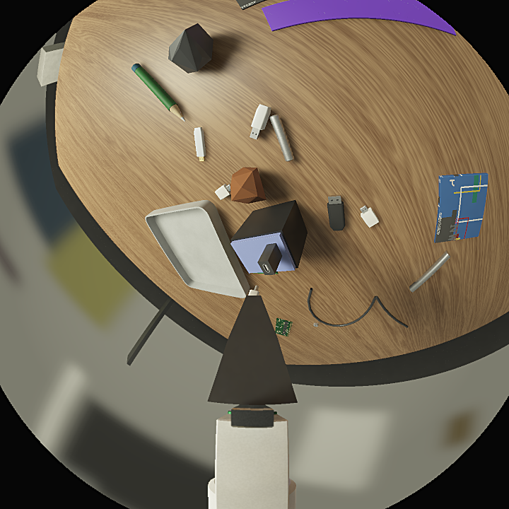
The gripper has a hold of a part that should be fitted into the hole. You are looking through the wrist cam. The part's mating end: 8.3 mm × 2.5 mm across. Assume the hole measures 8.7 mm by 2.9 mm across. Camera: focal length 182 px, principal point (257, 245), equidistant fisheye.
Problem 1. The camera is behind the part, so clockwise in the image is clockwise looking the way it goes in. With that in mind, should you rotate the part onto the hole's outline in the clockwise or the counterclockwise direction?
Rotate it in the counterclockwise direction.
